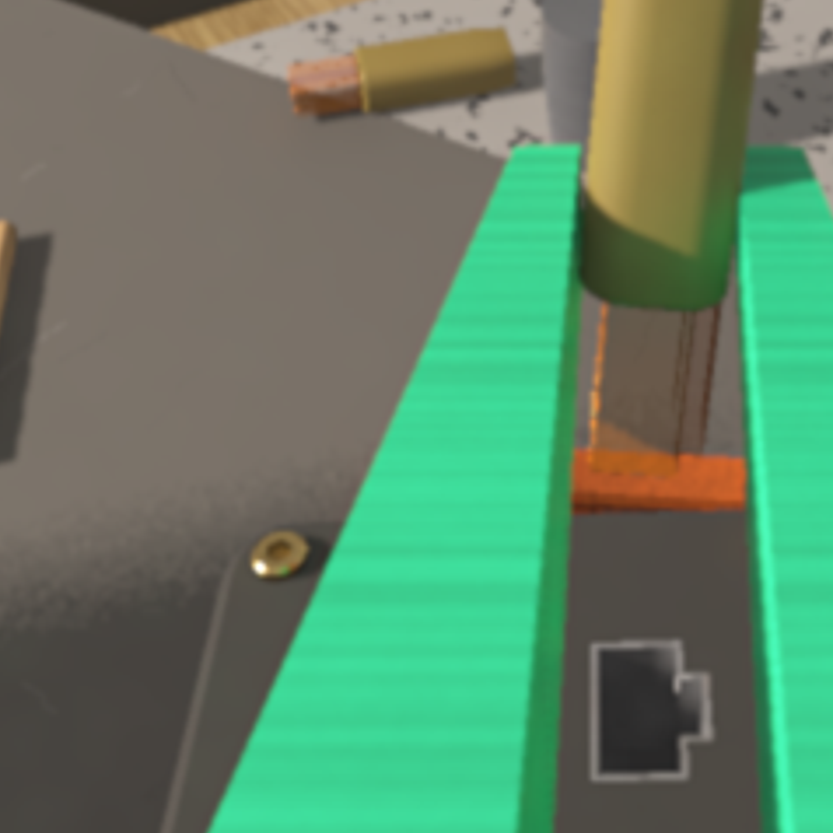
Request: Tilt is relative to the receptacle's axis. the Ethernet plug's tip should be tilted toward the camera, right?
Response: no
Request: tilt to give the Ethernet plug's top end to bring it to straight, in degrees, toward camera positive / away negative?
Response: +14.5°
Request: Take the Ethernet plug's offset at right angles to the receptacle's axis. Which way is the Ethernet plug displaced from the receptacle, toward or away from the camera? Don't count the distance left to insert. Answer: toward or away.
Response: away
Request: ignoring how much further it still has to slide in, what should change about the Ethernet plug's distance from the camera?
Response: make it closer
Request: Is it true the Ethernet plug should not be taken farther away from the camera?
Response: Yes
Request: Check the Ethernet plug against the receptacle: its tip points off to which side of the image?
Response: Left
